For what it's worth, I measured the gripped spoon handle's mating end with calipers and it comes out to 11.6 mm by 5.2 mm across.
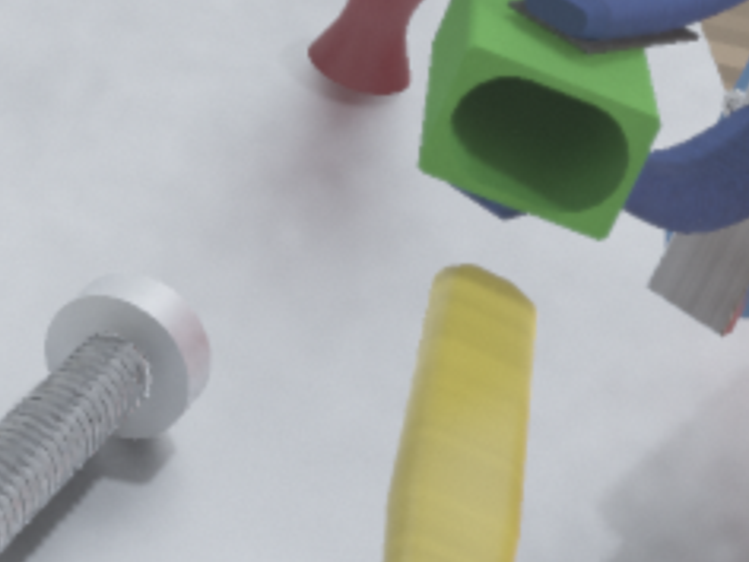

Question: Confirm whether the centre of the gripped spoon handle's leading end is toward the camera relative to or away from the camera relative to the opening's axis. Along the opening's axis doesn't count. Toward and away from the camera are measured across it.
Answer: Away
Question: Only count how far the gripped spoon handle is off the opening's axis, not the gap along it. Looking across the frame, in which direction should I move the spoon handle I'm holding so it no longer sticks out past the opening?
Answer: To the right.
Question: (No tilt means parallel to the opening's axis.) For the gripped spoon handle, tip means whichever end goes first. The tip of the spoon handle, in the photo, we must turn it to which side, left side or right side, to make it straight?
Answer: left
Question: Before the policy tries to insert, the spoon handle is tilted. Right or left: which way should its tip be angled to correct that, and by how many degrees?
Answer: Left, 3 degrees
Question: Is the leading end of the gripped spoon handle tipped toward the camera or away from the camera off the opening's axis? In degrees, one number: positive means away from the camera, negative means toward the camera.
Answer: 1
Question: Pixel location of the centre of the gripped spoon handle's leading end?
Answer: (486, 284)
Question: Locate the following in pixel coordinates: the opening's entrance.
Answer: (538, 145)
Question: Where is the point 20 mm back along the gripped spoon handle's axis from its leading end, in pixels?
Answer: (473, 376)
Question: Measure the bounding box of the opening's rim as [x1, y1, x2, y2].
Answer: [449, 76, 628, 212]
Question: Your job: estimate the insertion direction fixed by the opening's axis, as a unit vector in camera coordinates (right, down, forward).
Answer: [0.02, -0.34, 0.94]
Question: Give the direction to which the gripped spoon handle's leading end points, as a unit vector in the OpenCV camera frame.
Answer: [0.07, -0.32, 0.94]
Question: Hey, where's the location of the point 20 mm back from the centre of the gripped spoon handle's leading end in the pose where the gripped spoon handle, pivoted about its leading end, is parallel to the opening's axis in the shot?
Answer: (484, 381)
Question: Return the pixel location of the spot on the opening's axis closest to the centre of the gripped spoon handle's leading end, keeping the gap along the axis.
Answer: (539, 153)
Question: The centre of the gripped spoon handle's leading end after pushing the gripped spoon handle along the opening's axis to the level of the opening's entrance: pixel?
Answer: (486, 274)
